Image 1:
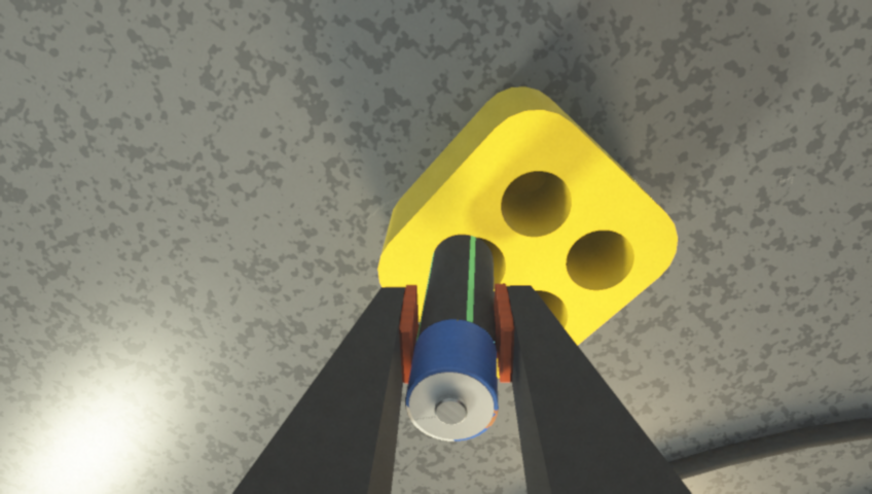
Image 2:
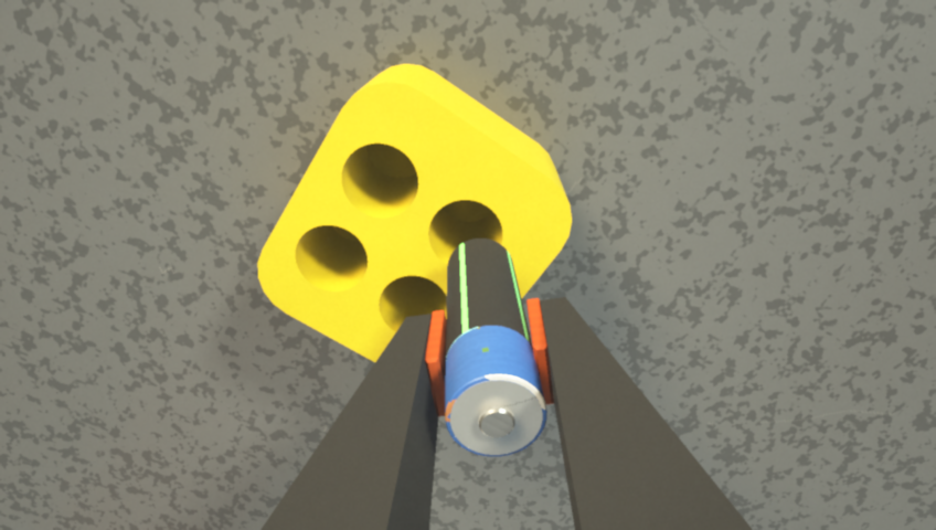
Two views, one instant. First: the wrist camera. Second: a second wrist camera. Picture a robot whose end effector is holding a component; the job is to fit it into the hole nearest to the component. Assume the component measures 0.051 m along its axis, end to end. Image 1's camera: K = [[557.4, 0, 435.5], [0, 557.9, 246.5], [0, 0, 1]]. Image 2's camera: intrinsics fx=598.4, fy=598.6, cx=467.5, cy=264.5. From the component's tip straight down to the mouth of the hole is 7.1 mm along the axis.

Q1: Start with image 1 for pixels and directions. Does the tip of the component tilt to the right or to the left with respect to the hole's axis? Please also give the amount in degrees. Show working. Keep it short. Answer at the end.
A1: Tip at (462, 261)
50 mm back along its center line: (451, 407)
If it were straight, that would be at (468, 407)
The difference has a component of 17.0 px to the left
At about 6.59 px/mm, that's 17.0 / 6.59 = 2.6 mm
Its back end leans asin(2.6 / 50) = 3° that way, so its tip points to the right
Answer: right, 3 degrees

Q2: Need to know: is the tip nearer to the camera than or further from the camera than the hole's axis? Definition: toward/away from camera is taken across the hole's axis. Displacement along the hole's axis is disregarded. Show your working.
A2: Image 1: tip at (462, 261), hole at (472, 267)
Image 2: tip at (480, 268), hole at (465, 235)
Let g be the gap along the axis, d the offset away from image 1's camera, and s the offset to the right in image 1
s ≈ -2.3 mm
In image 1 it looks -1.5 mm out along the axis: 0.45 g + 0.89 d + 0.02 s = -1.5
In image 2 it looks 6.8 mm out along the axis: 0.38 g - 0.89 d + 0.25 s = 6.8
Solving: g = 7.1 mm, d = -5.2 mm
Answer: nearer
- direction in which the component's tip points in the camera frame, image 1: [0.08, -0.42, 0.91]
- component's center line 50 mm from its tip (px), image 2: (496, 418)
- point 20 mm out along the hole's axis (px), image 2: (462, 274)
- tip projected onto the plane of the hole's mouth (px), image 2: (480, 254)
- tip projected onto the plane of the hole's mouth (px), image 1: (462, 248)

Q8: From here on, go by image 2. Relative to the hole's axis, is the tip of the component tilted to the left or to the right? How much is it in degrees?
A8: left, 3 degrees
